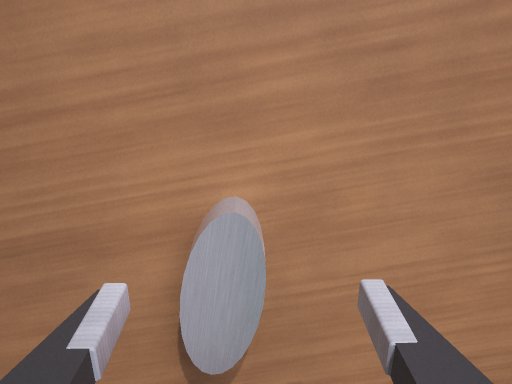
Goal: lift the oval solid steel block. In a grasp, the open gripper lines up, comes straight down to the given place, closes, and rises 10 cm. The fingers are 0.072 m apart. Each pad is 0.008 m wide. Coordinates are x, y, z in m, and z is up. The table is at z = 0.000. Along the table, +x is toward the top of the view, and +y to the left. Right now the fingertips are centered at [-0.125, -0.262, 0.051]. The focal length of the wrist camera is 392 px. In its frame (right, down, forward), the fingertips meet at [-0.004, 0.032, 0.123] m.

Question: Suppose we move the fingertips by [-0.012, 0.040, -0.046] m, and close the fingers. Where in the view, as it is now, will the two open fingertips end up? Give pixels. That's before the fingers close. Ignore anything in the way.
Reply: [68, 256] and [235, 254]

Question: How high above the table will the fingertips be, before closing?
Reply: 0.006 m

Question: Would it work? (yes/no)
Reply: no

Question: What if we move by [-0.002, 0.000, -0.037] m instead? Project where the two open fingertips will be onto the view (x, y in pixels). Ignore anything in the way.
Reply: [155, 244] and [333, 242]

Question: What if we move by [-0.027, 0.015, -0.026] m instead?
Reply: [118, 314] and [298, 311]

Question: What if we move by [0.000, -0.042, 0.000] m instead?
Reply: [262, 295] and [487, 291]

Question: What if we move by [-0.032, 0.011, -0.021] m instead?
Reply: [126, 333] and [309, 330]

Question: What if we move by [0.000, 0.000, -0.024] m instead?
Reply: [147, 257] and [341, 254]

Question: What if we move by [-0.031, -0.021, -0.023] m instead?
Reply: [207, 326] and [388, 323]

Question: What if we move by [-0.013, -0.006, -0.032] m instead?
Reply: [169, 276] and [348, 273]
